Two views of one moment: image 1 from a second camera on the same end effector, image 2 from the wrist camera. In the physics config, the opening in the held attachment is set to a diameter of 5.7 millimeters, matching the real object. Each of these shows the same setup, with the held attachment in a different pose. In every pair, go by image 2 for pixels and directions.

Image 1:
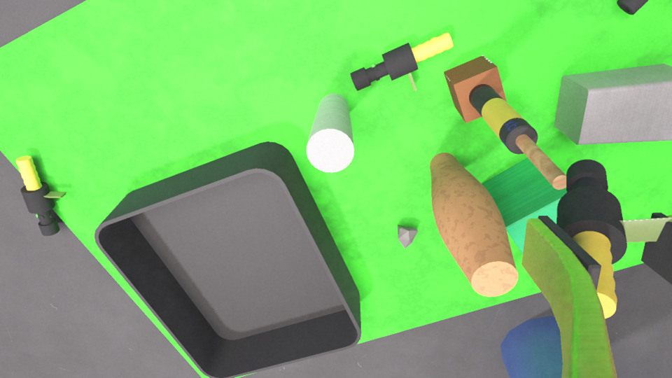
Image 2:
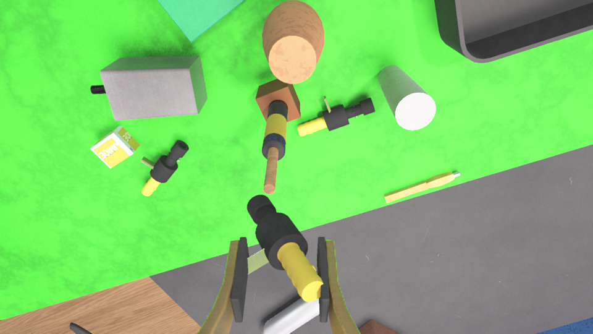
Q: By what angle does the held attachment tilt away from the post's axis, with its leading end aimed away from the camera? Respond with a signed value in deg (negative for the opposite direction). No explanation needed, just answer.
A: 8
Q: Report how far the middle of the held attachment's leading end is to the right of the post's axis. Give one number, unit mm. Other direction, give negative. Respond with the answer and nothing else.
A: -3.8
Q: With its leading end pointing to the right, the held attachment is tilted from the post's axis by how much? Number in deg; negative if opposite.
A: -22
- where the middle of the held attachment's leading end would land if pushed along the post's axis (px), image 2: [259, 199]

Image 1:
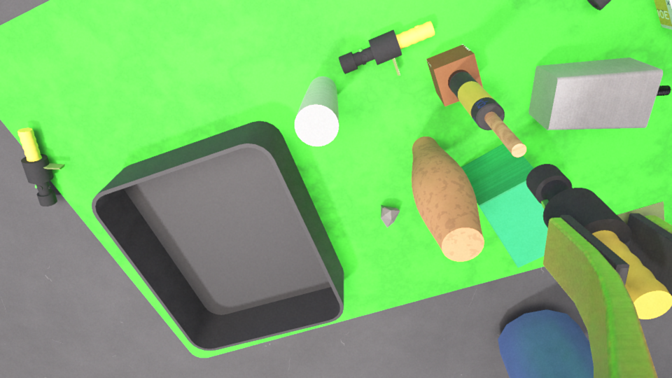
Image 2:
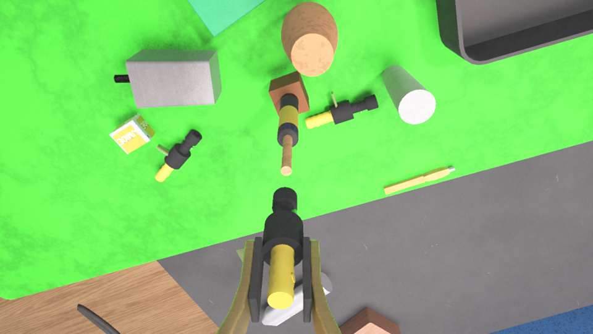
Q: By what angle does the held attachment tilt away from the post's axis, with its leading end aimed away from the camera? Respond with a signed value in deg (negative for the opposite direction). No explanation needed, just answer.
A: 0
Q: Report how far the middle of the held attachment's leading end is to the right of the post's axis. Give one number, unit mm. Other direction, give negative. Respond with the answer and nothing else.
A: 0.0
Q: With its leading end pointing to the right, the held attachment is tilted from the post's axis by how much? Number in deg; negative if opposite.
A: 0
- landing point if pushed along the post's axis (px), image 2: [286, 171]

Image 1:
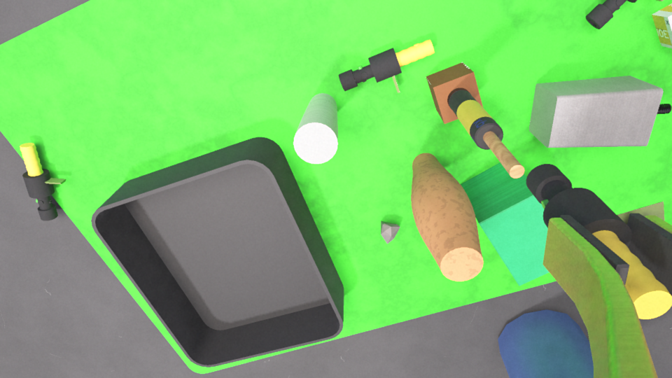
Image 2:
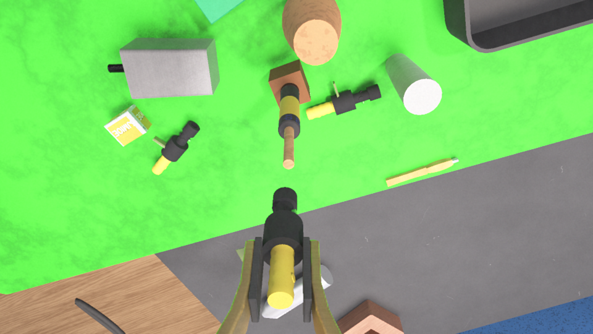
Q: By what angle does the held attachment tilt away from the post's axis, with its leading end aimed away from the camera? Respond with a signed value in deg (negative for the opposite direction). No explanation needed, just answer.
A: 1
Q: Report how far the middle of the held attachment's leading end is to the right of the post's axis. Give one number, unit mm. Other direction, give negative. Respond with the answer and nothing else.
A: -1.2
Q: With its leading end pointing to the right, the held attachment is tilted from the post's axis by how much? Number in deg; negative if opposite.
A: 0
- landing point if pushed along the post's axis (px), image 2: [285, 174]

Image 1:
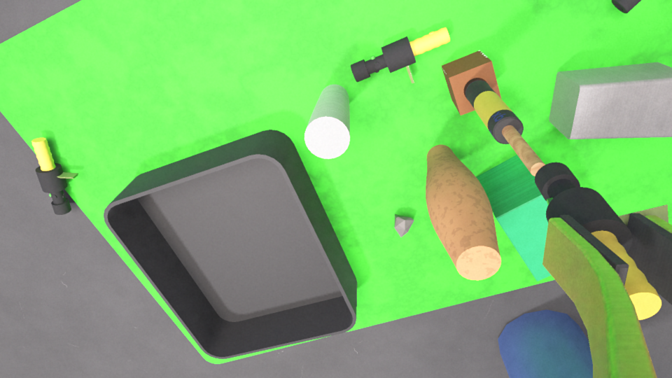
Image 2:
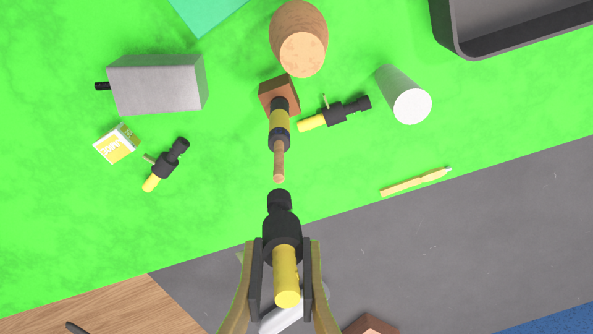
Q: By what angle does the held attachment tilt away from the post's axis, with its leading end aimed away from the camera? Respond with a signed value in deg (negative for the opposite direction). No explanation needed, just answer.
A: 1
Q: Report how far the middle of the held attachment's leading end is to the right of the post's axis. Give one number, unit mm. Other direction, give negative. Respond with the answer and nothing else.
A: 0.2
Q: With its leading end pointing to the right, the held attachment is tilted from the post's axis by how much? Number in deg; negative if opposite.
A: -3
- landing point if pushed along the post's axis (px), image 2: [279, 184]
